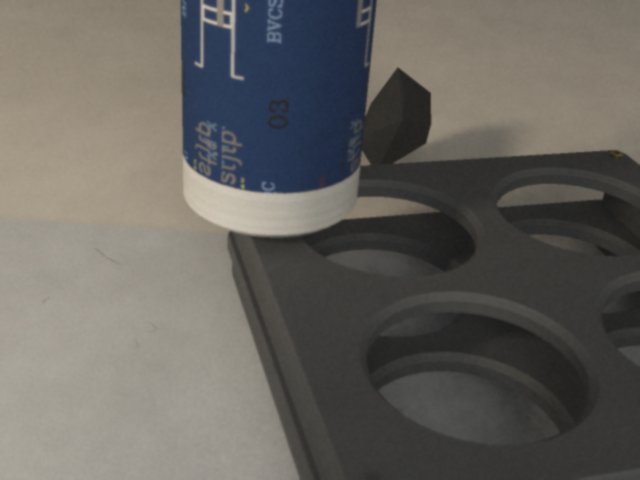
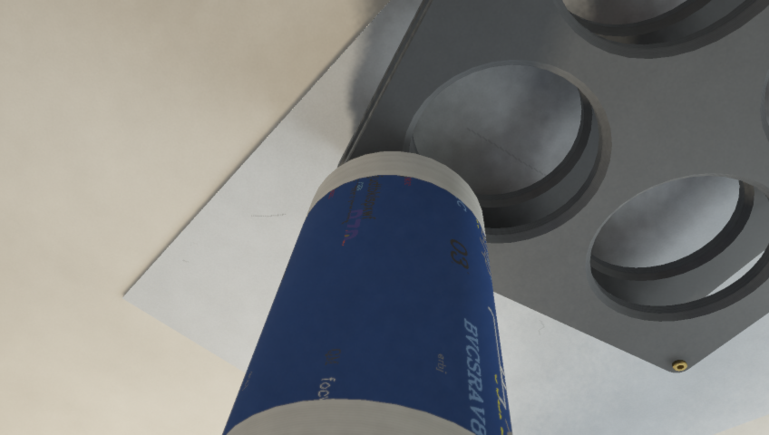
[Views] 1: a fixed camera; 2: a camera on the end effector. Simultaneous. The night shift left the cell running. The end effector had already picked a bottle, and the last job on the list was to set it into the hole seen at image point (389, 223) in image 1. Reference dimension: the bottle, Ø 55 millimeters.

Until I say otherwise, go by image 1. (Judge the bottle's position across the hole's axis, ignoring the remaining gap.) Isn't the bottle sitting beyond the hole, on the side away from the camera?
Yes
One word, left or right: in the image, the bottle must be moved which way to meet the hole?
right
